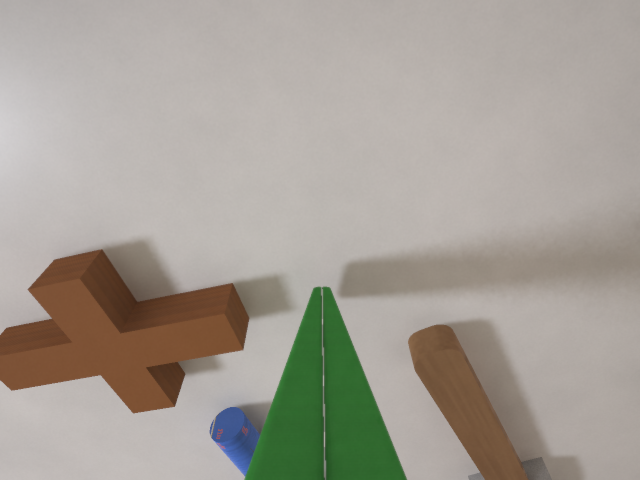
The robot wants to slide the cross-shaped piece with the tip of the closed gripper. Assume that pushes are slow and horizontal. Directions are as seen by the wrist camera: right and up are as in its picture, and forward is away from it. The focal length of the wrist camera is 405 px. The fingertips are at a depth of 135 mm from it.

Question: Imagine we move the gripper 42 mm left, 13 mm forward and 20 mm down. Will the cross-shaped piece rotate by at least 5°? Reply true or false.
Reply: true
